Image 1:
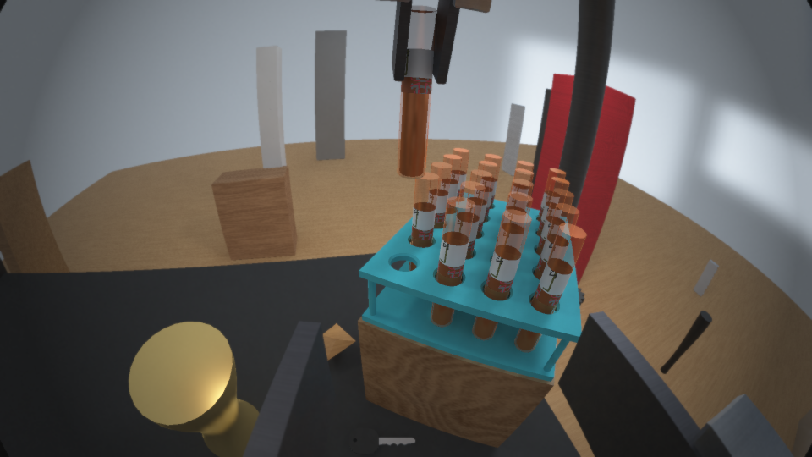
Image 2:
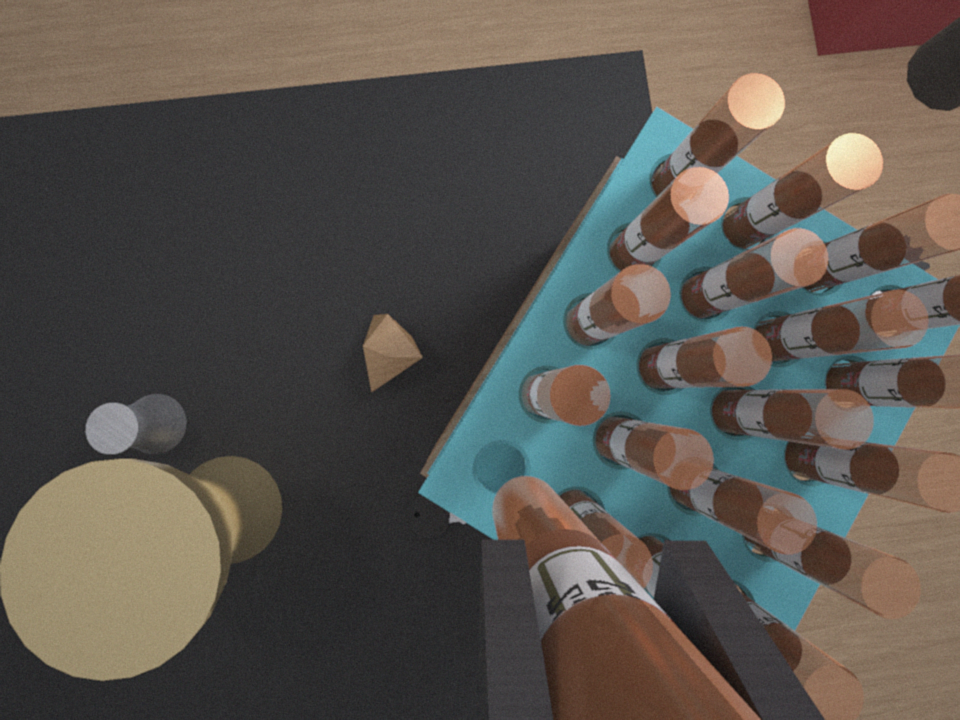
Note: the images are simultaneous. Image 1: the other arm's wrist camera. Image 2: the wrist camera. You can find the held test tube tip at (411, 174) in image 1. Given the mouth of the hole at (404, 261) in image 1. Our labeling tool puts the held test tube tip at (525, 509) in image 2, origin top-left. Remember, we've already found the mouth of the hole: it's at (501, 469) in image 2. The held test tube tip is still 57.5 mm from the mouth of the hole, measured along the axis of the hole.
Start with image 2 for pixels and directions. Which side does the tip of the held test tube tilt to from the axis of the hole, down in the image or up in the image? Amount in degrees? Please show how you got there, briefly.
Tip at (525, 509)
50 mm back along its center line: (575, 605)
If it were straight, that would be at (575, 604)
The difference has a component of 0.6 px down in the image
At about 8.3 px/mm, that's 0.6 / 8.3 = 0.1 mm
Its rear end leans asin(0.1 / 50) = 0° that way
So: 0°
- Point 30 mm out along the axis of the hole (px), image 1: (406, 219)
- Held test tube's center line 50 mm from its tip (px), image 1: (416, 80)
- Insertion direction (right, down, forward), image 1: [-0.05, 0.87, 0.48]
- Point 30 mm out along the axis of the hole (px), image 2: (510, 486)
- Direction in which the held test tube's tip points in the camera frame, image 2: [-0.03, 0.06, 1.00]
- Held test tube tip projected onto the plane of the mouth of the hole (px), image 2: (504, 469)
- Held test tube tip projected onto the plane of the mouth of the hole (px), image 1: (405, 261)
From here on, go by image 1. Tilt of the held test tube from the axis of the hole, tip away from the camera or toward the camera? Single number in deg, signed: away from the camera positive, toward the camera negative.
0
